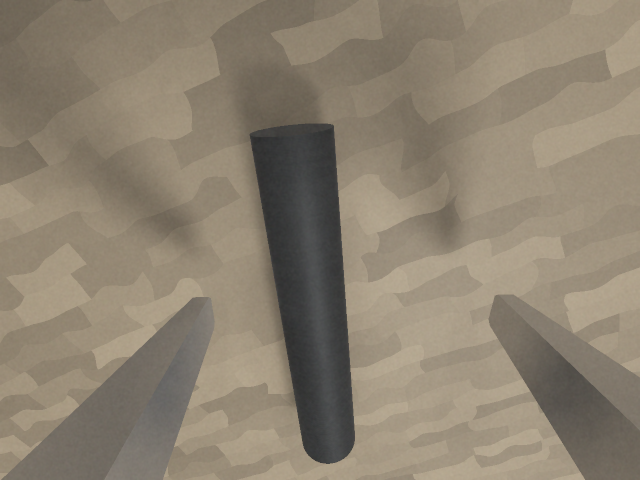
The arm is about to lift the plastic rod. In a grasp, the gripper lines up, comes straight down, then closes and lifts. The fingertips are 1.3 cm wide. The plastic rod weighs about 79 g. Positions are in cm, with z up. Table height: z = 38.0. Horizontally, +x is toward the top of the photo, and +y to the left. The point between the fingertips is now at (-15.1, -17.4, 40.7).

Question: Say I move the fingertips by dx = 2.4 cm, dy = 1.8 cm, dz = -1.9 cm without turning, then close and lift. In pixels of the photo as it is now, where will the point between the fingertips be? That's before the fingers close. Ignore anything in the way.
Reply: (304, 228)

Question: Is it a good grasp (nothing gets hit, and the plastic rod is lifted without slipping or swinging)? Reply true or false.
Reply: true
